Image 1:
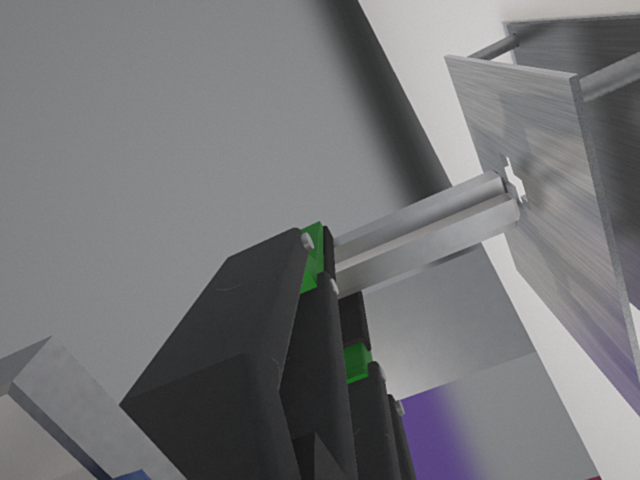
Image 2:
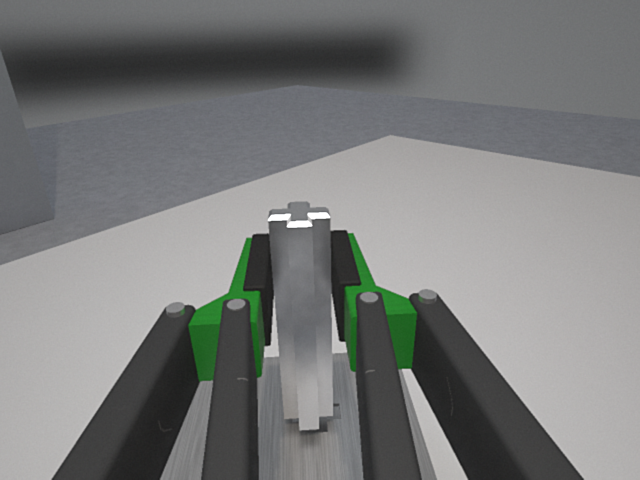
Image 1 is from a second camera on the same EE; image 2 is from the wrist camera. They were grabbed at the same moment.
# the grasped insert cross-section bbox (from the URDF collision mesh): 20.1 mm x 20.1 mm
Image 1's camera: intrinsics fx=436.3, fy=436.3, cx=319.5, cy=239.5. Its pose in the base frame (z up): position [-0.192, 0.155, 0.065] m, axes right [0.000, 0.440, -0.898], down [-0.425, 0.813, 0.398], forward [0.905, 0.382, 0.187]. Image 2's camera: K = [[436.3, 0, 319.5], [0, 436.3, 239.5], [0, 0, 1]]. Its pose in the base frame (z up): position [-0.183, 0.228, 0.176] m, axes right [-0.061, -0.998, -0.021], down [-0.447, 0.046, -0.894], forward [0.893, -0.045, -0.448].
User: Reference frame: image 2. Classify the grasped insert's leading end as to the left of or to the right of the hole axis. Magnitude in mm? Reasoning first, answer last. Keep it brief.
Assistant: Tip at (308, 412), hole at (316, 412)
Gap along the axis ≈ 3.6 mm
Pushed straight in, it lands at (308, 418)
Its miss has a component of 7.8 px to the left
Scale that way ≈ 2.35 px/mm
Offset = 7.8 / 2.35 = 3.3 mm
Answer: left, 3.3 mm

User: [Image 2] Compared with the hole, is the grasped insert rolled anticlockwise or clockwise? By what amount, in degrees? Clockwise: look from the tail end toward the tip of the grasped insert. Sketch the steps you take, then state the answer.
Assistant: Across its tip, its midline runs from (287, 413) to (329, 410)
Matched to the hole, that would run from (287, 413) to (329, 410)
So it's rolled about 0°
Answer: 0°

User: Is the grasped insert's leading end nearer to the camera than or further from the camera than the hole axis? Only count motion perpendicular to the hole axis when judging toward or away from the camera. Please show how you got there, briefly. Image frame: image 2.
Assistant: Image 2: tip at (308, 412), hole at (316, 412)
Image 1: tip at (507, 197), hole at (512, 181)
Let g be the gap along the axis, d the offset away from image 2's camera, and s the offset to the right in image 2
s ≈ -3.3 mm
In image 2 it looks 0.3 mm out along the axis: 0.67 g + 0.75 d + 0.01 s = 0.3
In image 1 it looks 3.2 mm out along the axis: 0.97 g + 0.21 d - 0.11 s = 3.2
Solving: g = 3.5 mm, d = -2.7 mm
Answer: nearer
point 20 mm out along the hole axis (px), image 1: (456, 205)
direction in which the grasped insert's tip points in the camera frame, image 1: [0.90, -0.39, -0.20]
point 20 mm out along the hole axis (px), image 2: (315, 377)
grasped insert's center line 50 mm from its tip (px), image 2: (303, 313)
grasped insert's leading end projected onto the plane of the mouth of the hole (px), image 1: (518, 192)

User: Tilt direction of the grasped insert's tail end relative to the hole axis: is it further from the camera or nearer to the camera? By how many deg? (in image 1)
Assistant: further, 1°

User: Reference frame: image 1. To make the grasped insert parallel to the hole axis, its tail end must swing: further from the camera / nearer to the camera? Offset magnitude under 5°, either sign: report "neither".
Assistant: neither

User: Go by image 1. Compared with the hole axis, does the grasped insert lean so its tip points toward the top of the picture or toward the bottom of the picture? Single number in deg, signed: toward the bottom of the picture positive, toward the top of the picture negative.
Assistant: 0

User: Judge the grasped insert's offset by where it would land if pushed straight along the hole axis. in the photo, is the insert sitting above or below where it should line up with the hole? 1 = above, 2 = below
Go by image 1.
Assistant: 2

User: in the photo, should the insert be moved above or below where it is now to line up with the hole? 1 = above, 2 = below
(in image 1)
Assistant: 1
